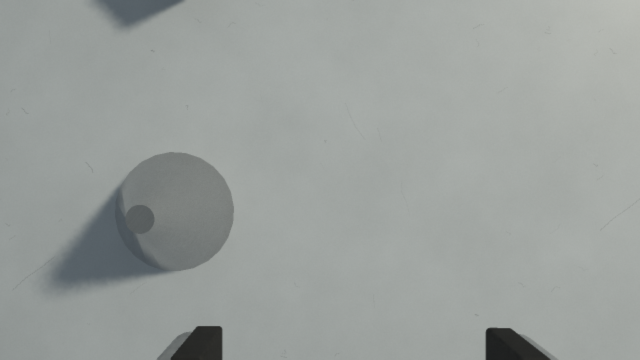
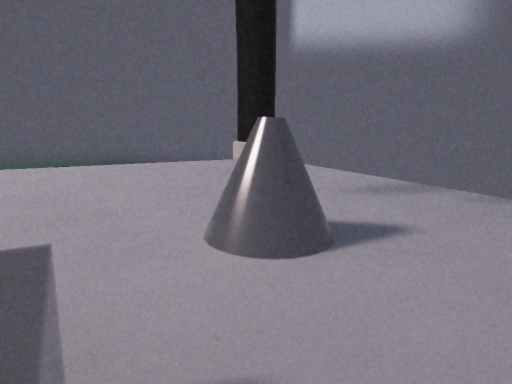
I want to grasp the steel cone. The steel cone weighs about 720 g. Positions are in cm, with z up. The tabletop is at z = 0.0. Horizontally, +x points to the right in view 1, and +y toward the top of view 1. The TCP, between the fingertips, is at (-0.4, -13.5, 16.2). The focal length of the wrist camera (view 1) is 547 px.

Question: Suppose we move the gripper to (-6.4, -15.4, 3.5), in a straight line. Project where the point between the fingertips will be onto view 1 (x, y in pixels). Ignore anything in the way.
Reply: (220, 315)

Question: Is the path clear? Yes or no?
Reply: Yes

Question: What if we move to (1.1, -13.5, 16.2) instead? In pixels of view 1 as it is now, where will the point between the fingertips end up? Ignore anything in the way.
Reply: (404, 357)

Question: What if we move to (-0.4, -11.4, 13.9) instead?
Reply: (349, 272)

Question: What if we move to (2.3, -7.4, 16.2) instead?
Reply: (449, 143)

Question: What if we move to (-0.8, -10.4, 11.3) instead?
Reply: (332, 231)

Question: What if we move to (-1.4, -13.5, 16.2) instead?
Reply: (317, 357)

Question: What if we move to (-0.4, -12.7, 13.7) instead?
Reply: (349, 309)
